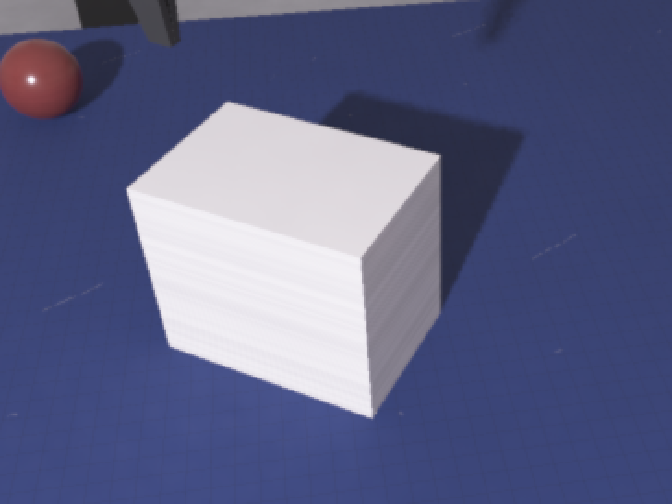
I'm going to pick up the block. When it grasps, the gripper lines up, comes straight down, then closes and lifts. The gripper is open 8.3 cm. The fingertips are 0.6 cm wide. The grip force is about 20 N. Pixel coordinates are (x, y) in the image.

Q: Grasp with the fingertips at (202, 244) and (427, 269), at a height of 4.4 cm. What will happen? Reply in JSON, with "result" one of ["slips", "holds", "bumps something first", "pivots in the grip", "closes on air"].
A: {"result": "bumps something first"}
